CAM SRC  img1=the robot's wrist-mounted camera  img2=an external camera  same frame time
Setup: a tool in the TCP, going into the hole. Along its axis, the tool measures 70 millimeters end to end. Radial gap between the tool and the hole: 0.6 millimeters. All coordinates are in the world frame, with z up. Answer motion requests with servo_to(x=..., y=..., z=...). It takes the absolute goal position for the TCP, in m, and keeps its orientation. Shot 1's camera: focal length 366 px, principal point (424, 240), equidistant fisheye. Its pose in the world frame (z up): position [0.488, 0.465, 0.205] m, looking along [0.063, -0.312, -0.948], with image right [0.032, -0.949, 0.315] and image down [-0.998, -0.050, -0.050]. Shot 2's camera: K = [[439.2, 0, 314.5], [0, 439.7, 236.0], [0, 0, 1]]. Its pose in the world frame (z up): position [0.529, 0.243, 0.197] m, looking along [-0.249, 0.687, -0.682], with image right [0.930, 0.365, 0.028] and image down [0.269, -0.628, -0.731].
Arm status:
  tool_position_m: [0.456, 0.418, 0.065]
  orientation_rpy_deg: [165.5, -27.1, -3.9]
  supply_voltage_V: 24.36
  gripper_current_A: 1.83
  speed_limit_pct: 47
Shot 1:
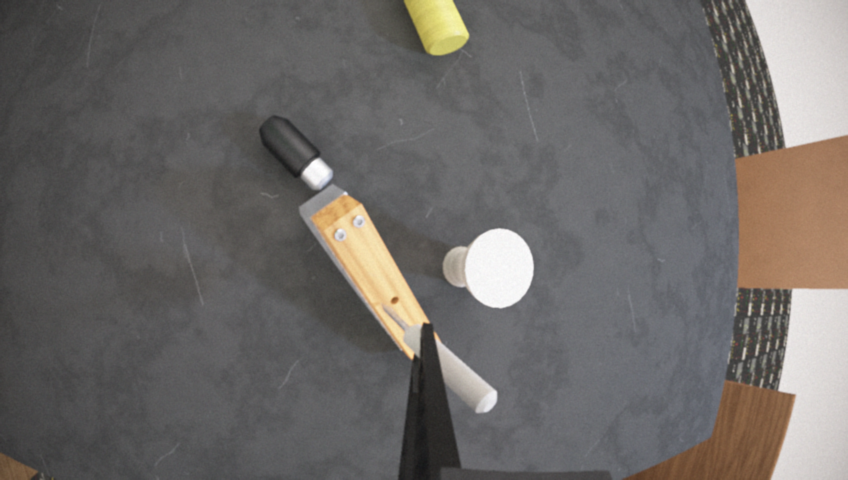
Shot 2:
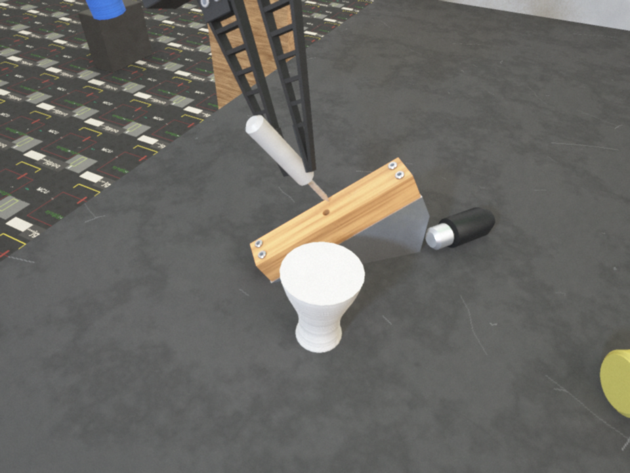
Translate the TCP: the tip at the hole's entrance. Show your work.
Now at [0.456, 0.418, 0.065]
Move by [0.001, -0.007, -0.002]
x: 0.456 + 0.001 = 0.457
y: 0.418 - 0.007 = 0.411
z: 0.065 - 0.002 = 0.063
Answer: servo_to(x=0.457, y=0.411, z=0.063)
